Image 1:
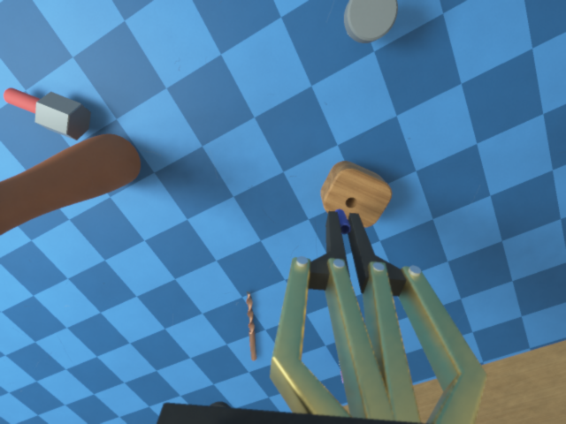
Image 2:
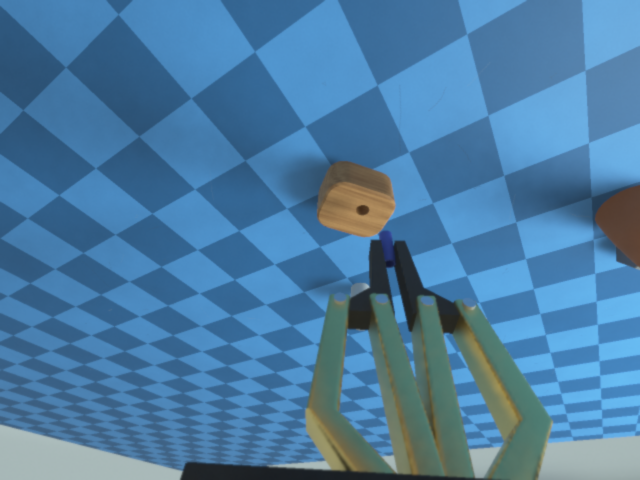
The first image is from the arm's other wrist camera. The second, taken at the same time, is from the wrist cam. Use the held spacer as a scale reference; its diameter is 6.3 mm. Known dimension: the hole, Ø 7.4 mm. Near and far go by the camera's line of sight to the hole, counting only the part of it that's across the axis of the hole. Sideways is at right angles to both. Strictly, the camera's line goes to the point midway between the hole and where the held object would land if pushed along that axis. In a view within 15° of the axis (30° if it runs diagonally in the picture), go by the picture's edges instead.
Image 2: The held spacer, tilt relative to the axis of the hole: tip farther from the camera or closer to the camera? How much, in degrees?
0 degrees
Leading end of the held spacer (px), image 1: (339, 214)
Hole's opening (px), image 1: (351, 202)
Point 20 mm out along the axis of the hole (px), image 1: (357, 215)
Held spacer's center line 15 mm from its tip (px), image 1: (343, 225)
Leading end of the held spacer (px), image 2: (385, 234)
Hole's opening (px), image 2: (362, 210)
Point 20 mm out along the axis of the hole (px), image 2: (364, 236)
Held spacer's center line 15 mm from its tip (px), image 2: (388, 257)
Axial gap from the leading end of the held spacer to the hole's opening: 18.9 mm
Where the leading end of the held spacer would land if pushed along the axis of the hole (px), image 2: (382, 210)
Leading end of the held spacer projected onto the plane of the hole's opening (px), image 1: (334, 202)

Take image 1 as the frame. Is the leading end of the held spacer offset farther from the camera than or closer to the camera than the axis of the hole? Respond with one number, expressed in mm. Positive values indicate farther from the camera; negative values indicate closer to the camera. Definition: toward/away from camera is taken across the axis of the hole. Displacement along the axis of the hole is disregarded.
-4.9

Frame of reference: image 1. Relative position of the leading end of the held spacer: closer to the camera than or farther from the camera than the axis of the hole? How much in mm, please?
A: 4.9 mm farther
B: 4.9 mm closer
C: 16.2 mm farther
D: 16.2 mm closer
B
